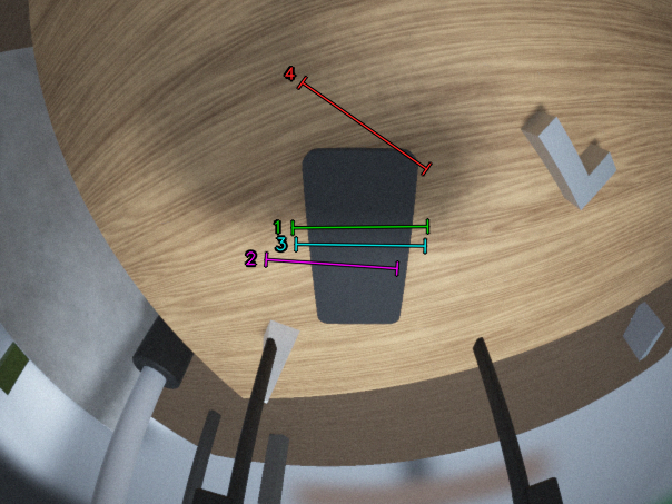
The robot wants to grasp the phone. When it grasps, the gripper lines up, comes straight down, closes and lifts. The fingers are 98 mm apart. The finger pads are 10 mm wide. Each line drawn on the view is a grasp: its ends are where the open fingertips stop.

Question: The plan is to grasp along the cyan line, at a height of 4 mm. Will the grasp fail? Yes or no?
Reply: No
